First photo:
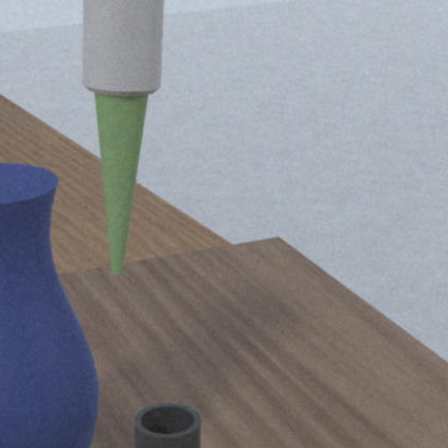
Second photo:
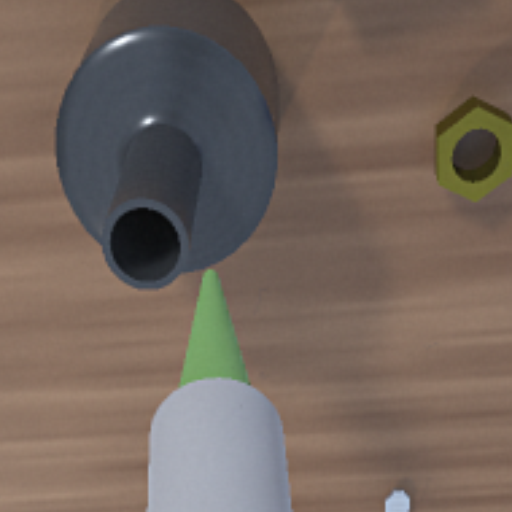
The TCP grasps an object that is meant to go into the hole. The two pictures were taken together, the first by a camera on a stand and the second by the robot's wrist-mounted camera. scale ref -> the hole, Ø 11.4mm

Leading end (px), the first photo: (117, 273)
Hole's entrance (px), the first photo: (167, 419)
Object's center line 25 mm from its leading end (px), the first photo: (120, 154)
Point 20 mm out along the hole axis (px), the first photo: (166, 335)
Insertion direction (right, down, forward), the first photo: [0.00, 0.90, 0.44]
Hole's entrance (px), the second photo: (145, 245)
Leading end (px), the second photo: (210, 277)
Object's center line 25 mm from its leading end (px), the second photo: (214, 375)
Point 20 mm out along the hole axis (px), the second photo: (132, 296)
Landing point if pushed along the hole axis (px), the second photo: (220, 201)
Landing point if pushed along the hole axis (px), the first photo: (121, 397)

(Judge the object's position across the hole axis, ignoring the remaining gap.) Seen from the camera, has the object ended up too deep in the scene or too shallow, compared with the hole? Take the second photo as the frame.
Too shallow

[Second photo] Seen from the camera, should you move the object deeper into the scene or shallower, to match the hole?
Deeper

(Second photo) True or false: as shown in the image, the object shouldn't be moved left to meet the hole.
False

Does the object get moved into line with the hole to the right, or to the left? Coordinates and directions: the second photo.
left

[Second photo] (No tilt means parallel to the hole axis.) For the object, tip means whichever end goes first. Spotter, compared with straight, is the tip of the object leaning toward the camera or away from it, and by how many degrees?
Toward the camera, 3°

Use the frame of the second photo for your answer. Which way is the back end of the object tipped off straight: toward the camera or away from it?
The back end is tipped away from the camera.

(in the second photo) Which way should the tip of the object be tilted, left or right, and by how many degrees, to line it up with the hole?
Right, 5 degrees

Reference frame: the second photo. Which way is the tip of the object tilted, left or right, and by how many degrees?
Left, 5 degrees

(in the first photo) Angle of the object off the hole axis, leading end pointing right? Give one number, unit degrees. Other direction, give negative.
-3

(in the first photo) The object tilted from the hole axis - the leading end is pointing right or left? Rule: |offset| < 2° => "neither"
Left
